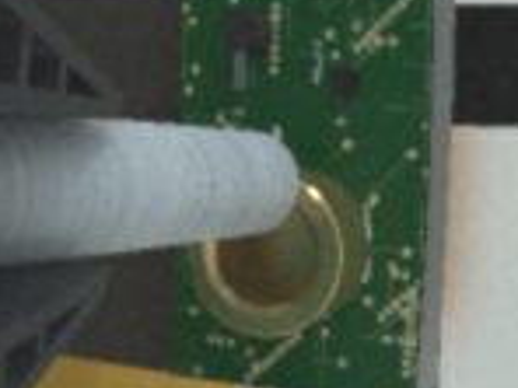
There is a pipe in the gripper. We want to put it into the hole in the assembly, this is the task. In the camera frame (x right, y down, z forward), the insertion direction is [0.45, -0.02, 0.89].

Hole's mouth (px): (261, 254)
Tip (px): (251, 182)
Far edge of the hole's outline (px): (212, 261)
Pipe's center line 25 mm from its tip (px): (180, 184)
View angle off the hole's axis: 23°
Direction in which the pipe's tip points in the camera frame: [0.48, 0.00, 0.88]
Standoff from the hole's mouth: 0.5 mm
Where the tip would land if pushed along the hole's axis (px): (252, 182)

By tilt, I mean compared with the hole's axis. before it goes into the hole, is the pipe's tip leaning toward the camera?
yes

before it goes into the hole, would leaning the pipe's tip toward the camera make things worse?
yes

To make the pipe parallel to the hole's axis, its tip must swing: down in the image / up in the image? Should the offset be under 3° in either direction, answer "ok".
ok
